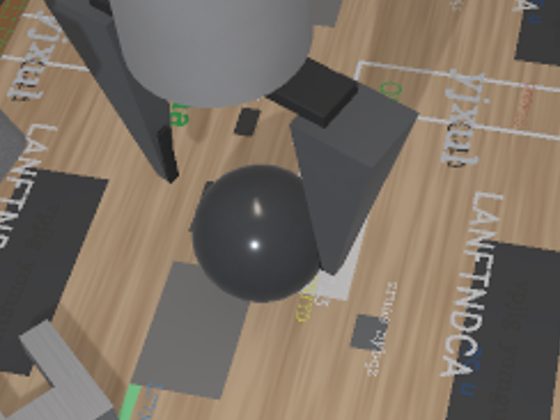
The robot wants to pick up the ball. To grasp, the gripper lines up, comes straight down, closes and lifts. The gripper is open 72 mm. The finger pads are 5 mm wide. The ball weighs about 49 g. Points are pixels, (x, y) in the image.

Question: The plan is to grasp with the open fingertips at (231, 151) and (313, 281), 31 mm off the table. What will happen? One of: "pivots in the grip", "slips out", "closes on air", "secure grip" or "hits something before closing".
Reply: secure grip
